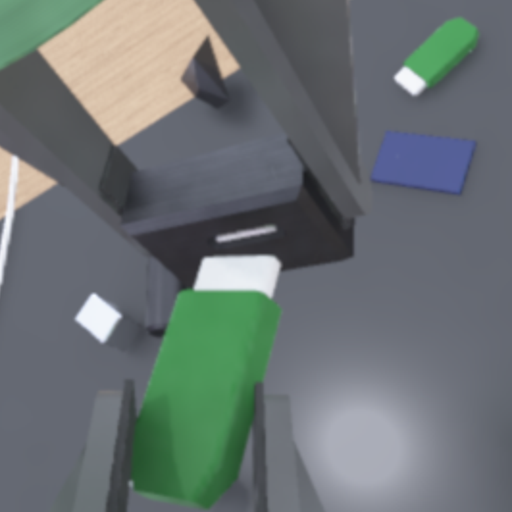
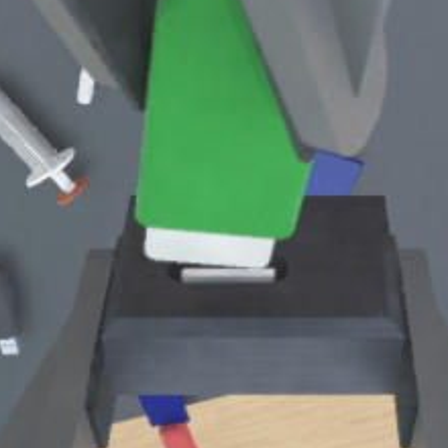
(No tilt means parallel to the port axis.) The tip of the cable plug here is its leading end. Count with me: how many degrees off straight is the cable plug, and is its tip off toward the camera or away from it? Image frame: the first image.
5 degrees, toward the camera.

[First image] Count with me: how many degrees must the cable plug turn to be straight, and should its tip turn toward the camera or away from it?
5 degrees, away from the camera.

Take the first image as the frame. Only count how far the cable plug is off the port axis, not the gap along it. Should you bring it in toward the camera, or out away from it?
Out away from it

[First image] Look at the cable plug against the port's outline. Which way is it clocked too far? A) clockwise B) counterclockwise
B

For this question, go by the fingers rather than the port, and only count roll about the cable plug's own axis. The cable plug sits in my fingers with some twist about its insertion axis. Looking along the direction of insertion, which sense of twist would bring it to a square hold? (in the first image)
Clockwise

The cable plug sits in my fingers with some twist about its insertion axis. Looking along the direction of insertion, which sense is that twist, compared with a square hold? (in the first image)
Counterclockwise

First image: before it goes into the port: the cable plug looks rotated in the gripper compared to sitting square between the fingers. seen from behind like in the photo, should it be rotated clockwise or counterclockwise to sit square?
clockwise

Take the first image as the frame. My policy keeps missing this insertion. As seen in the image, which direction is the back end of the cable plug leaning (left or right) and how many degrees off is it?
Left, 9 degrees
